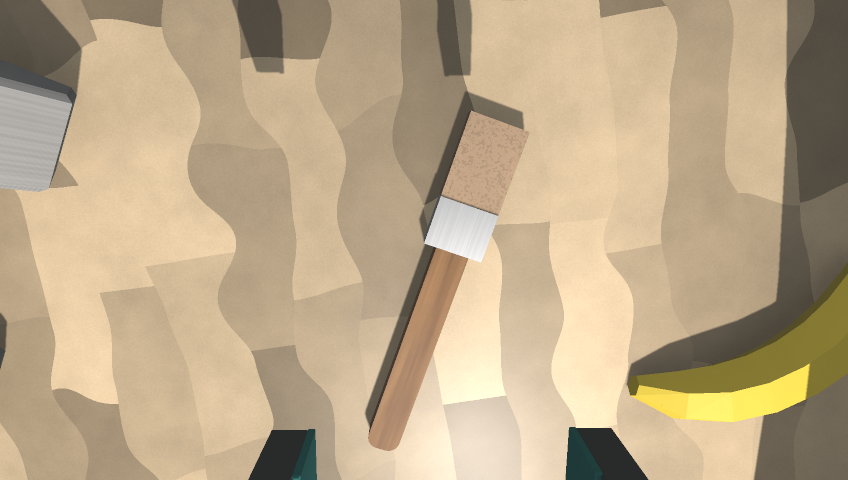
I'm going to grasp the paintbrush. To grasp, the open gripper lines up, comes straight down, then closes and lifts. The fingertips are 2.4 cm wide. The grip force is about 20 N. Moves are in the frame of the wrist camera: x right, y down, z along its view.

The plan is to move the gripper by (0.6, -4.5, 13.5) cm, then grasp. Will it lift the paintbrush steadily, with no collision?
Yes
